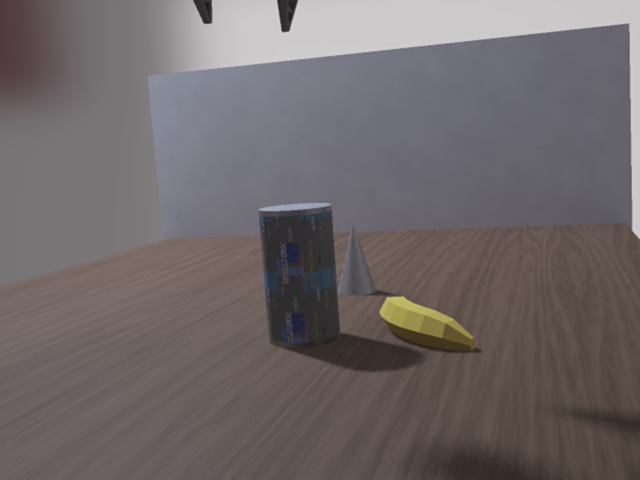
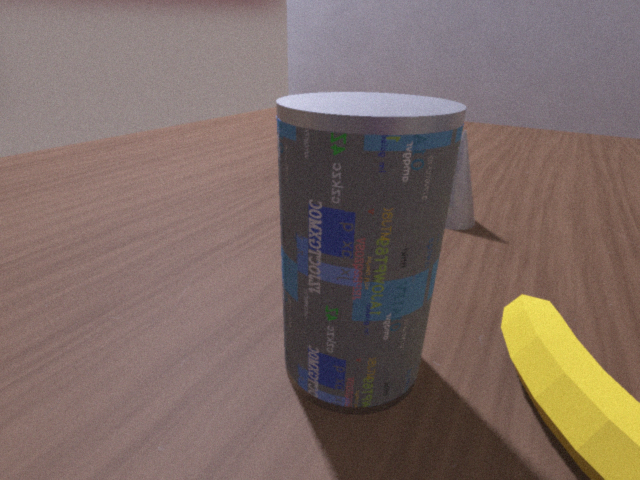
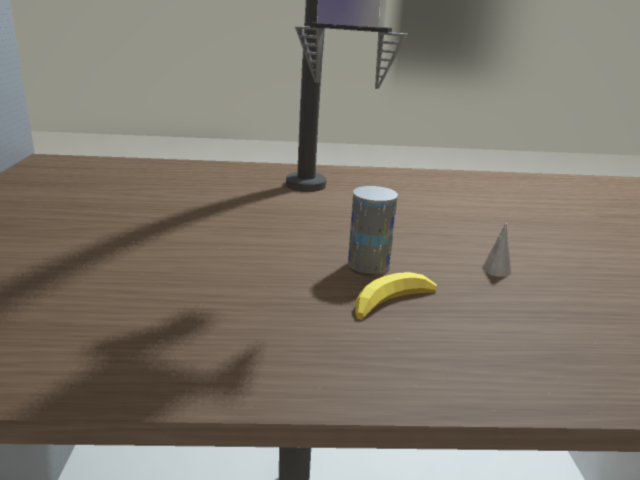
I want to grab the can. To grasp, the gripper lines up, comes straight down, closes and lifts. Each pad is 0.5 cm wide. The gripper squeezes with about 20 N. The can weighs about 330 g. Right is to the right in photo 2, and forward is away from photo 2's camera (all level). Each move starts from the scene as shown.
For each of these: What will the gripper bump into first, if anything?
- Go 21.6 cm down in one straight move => The can
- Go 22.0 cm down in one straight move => The can
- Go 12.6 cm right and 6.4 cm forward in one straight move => Nothing
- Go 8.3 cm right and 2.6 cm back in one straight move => Nothing
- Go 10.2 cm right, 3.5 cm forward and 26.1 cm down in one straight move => The can
